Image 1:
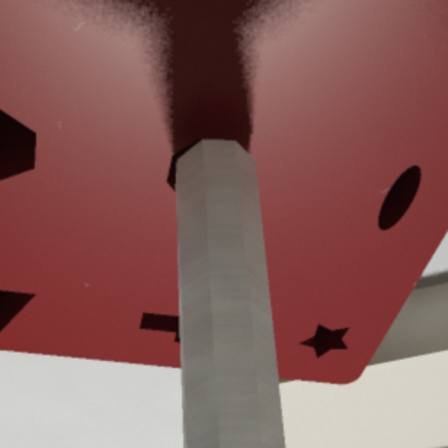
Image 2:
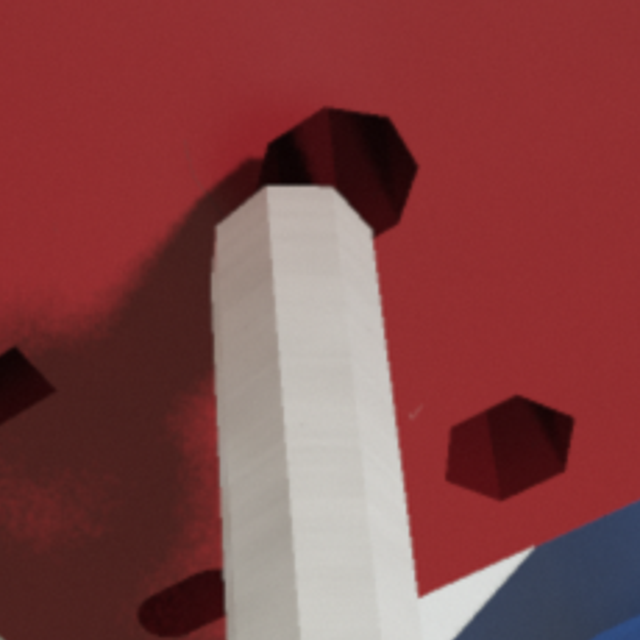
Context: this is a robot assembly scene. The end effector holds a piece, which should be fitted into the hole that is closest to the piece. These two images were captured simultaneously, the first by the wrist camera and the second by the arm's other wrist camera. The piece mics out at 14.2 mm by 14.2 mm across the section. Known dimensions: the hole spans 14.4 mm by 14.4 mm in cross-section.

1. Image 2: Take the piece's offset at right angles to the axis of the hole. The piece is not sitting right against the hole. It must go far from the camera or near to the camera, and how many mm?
Near to the camera, by 1.9 mm.
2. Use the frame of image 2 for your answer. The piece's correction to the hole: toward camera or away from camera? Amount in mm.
Toward camera, 1.9 mm.
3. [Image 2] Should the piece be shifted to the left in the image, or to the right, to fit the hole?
It should be shifted to the right.
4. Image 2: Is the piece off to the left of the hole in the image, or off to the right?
It's off to the left.
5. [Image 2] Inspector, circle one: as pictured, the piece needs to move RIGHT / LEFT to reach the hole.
Right
